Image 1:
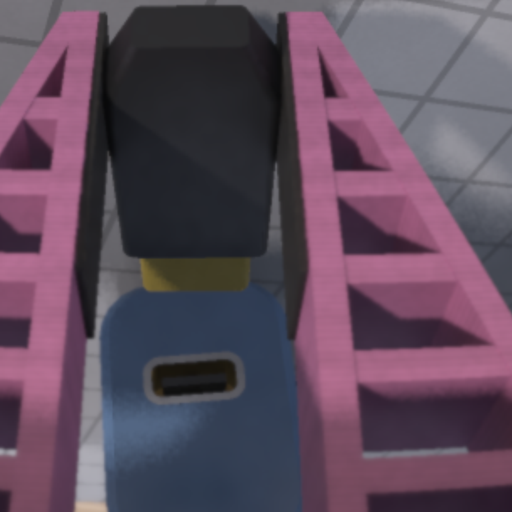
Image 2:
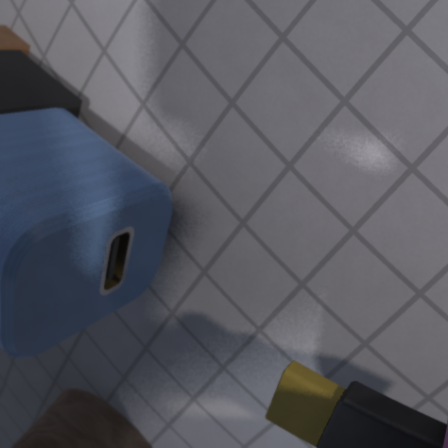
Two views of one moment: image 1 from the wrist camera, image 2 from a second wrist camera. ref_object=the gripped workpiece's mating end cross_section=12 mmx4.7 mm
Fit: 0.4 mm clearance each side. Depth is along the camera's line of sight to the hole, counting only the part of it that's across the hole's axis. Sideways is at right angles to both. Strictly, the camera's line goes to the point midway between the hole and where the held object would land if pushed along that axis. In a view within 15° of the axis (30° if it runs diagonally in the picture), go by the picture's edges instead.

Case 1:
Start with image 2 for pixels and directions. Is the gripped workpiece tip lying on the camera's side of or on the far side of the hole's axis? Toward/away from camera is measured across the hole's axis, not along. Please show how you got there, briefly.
Image 2: leading end at (278, 389), hole at (116, 261)
Image 1: leading end at (195, 274), hole at (194, 378)
Let g be the gap along the axis, d the offset away from image 2's camera, and s the offset downward in image 2
s ≈ 2.4 mm
In image 2 it looks 32.7 mm out along the axis: 0.87 g + 0.49 d - 0.01 s = 32.7
In image 1 it looks 0.5 mm across the axis (right is positive): 0.64 d + 0.77 s = 0.5
Solving: g = 38.8 mm, d = -2.1 mm
So: Camera's side
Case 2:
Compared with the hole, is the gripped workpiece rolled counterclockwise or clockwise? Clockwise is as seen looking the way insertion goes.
Clockwise
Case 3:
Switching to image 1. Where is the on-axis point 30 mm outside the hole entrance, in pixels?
(191, 285)
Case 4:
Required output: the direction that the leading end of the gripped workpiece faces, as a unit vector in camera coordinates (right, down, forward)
[0.05, 0.64, 0.76]
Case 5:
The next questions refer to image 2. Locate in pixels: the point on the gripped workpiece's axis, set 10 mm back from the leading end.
(332, 419)
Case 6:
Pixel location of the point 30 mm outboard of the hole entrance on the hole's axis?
(244, 352)
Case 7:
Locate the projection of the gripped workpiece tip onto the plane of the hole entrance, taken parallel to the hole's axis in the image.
(105, 268)
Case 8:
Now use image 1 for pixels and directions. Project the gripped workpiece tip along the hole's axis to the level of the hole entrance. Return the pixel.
(197, 396)
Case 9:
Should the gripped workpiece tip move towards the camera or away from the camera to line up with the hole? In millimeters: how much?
3.1 mm away
